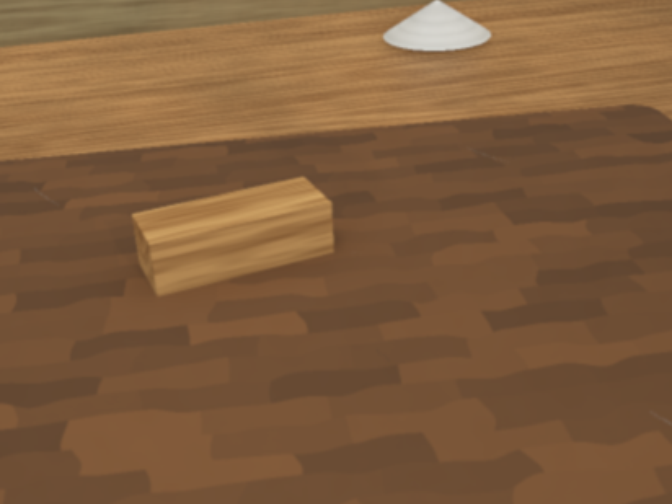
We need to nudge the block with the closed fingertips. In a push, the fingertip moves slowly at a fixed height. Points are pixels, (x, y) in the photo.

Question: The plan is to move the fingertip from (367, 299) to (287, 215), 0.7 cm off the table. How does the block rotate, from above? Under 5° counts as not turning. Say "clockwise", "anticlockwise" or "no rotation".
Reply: anticlockwise
